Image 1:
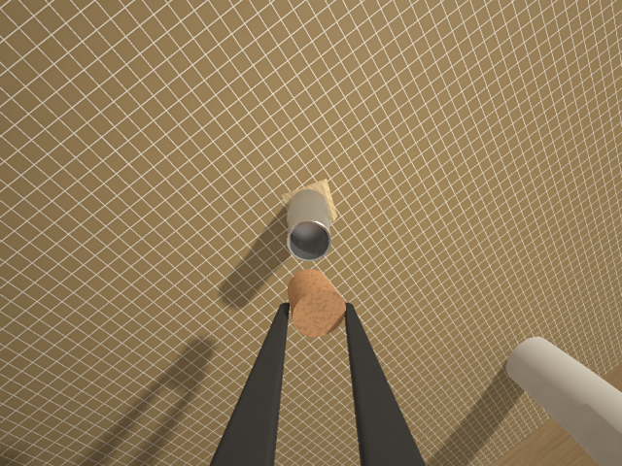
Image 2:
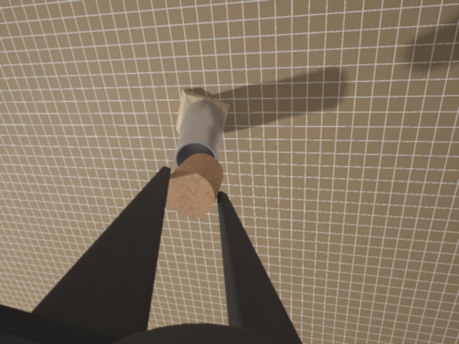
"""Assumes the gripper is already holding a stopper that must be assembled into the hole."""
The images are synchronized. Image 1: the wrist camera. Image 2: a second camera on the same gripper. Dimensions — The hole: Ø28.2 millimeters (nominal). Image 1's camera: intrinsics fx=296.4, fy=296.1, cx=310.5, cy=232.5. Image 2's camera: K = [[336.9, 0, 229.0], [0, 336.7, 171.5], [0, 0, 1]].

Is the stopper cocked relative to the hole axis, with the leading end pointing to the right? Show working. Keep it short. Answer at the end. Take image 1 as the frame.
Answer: Leading end at (307, 287)
20 mm back along its center line: (316, 306)
If it were straight, that would be at (308, 308)
The difference has a component of 8.2 px to the right
At about 1.82 px/mm, that's 8.2 / 1.82 = 4.5 mm
Its rear end leans asin(4.5 / 20) = 13° that way, so its leading end points to the left
Final answer: No
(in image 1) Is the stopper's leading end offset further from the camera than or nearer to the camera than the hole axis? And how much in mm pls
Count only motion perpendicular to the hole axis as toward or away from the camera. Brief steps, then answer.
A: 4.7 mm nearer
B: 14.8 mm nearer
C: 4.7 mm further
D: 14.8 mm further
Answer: Image 1: leading end at (307, 287), hole at (309, 241)
Image 2: leading end at (203, 172), hole at (195, 160)
Let g be the gap along the axis, d the offset away from image 1's camera, and s the offset to the right in image 1
s ≈ -1.5 mm
In image 1 it looks 28.1 mm out along the axis: 0.42 g + 0.91 d + 0.01 s = 28.1
In image 2 it looks 6.1 mm out along the axis: 0.51 g - 0.82 d - 0.25 s = 6.1
Solving: g = 35.0 mm, d = 14.8 mm
Final answer: D
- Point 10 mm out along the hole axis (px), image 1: (309, 248)
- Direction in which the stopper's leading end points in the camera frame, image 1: [-0.24, -0.34, 0.91]
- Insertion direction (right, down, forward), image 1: [-0.02, -0.39, 0.92]
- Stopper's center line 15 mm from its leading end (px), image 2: (195, 184)
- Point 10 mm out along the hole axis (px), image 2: (194, 167)
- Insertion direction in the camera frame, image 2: [0.01, -0.53, 0.85]
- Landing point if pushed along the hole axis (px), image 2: (207, 145)
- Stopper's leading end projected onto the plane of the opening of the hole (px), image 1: (307, 260)
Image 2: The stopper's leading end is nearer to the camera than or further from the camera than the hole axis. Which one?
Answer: Nearer
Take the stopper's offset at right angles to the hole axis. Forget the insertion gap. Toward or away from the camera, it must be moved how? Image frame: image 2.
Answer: Away from the camera
